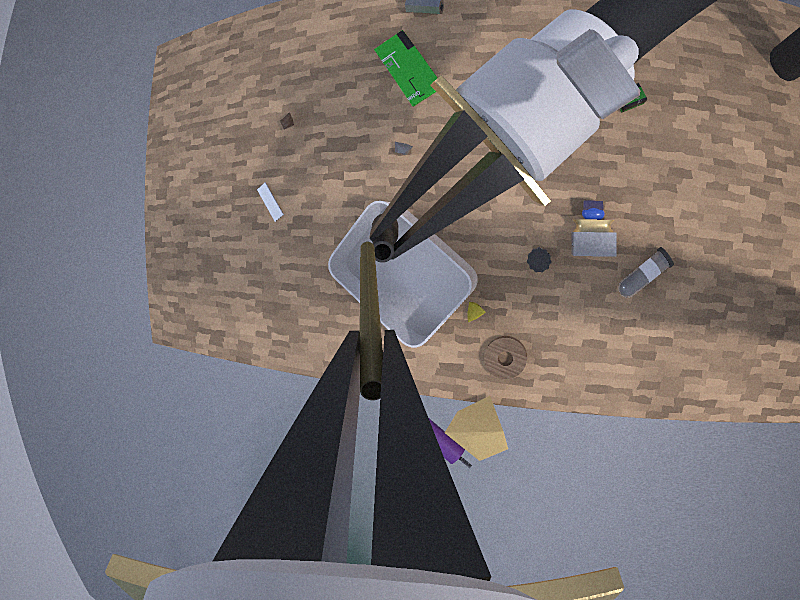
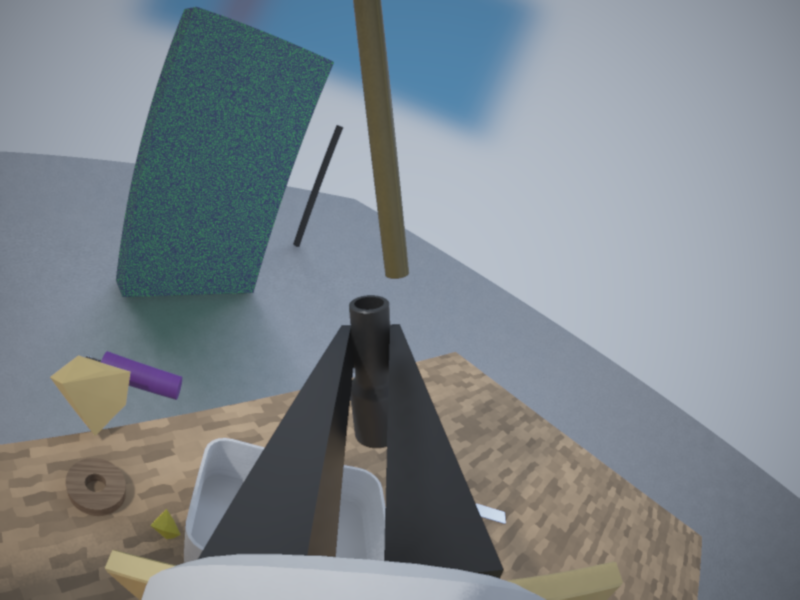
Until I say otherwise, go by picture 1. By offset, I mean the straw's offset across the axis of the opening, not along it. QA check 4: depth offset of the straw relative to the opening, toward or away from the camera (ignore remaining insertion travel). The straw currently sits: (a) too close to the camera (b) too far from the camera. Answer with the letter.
a

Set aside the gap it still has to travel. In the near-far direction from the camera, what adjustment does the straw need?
Move it farther from the camera.

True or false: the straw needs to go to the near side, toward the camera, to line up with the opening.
False

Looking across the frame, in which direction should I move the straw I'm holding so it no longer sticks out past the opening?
To the right.

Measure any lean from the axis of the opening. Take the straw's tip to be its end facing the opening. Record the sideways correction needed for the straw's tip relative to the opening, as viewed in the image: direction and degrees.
Right, 5°
